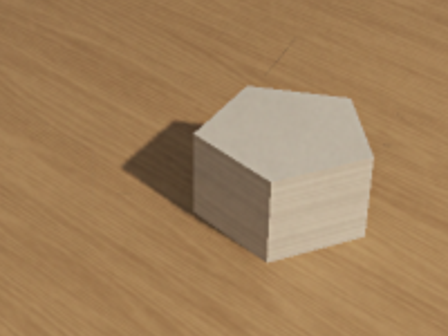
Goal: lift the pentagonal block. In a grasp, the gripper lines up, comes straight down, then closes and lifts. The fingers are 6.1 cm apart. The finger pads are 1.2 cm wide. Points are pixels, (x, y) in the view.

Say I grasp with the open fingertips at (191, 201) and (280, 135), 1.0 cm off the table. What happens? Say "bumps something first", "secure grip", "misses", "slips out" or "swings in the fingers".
secure grip
